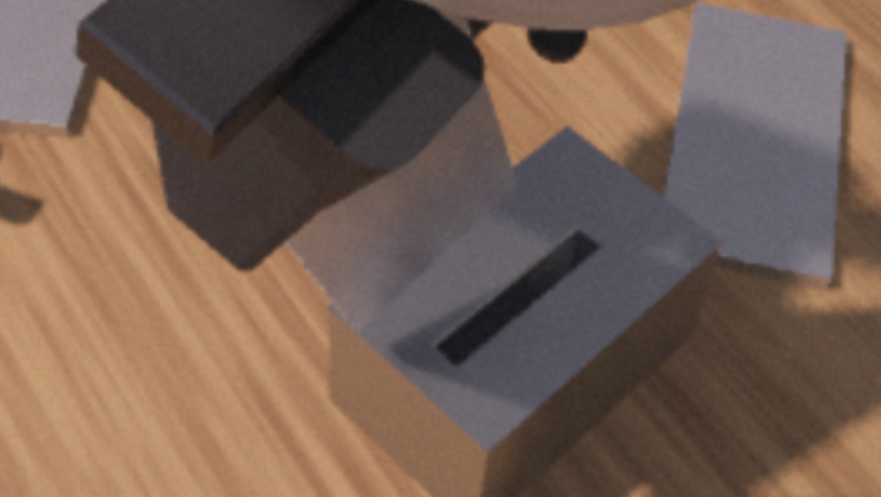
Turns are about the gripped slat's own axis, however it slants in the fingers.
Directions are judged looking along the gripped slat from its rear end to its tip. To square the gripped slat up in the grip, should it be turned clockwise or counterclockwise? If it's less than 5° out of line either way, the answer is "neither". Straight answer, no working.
counterclockwise
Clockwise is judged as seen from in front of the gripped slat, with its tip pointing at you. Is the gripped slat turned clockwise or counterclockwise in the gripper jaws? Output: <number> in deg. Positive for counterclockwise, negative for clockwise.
+13
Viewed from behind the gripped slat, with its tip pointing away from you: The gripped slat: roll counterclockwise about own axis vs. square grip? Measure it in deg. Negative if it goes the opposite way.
-13
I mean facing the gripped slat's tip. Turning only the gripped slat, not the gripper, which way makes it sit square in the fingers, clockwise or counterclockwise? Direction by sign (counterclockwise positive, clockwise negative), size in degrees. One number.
-13
